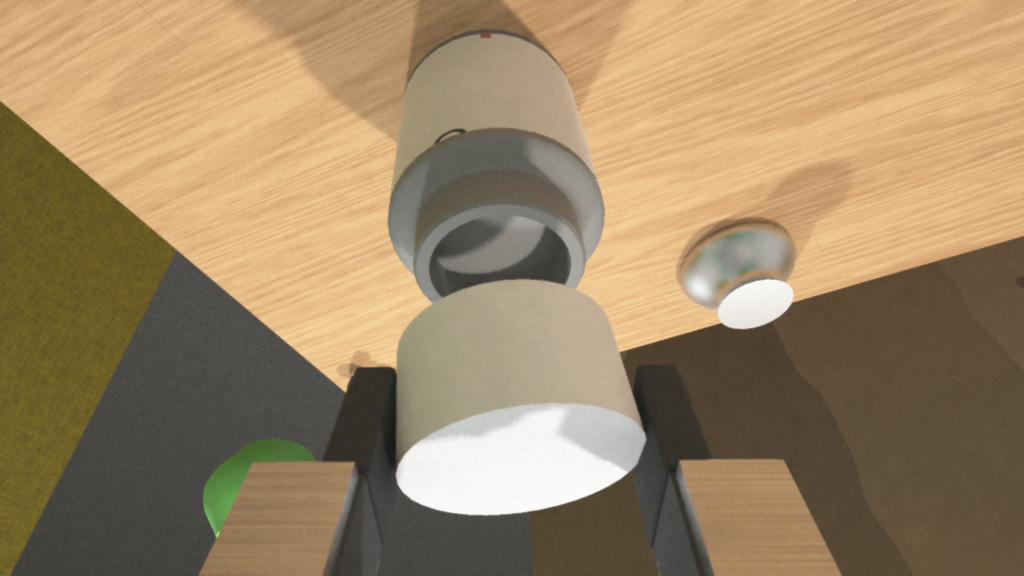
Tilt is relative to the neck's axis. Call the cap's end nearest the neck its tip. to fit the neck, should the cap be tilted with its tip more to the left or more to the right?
right

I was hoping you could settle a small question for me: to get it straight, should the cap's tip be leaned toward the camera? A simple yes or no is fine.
No
